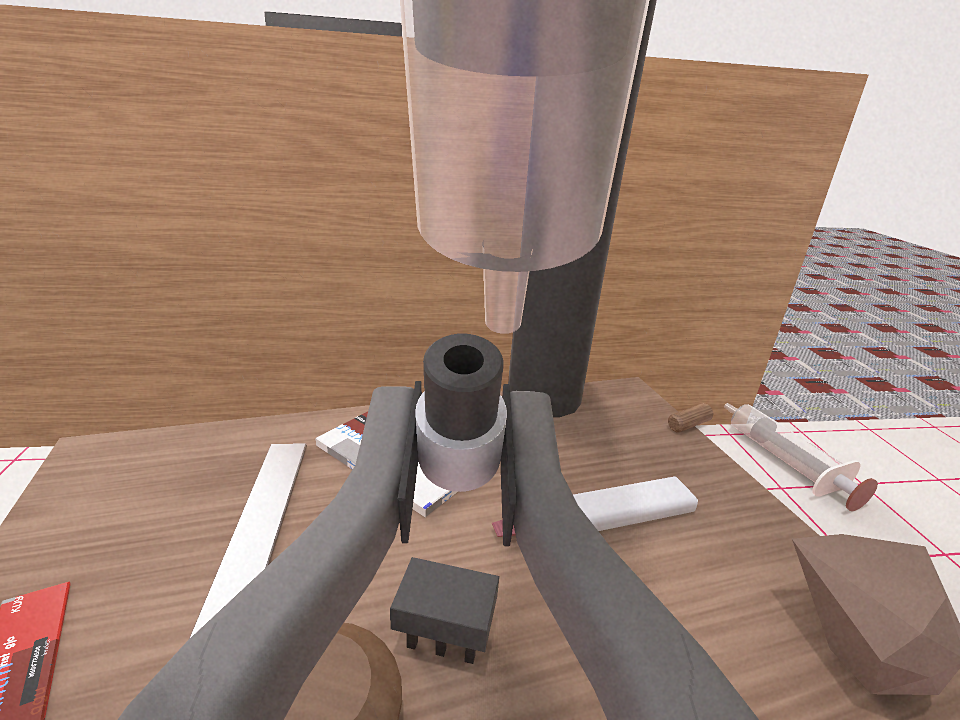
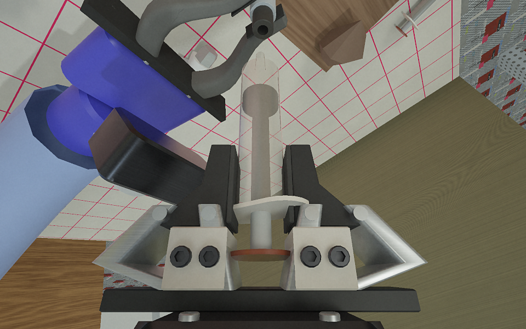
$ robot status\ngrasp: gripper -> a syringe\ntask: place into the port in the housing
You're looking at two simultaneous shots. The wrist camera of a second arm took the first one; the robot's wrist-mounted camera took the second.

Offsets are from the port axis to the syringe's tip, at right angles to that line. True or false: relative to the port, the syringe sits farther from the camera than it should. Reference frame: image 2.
True
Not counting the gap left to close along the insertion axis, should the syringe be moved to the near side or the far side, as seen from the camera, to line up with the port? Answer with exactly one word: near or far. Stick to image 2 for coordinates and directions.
near
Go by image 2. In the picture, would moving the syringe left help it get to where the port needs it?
No
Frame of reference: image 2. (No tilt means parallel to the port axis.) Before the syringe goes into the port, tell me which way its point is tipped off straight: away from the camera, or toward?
Away
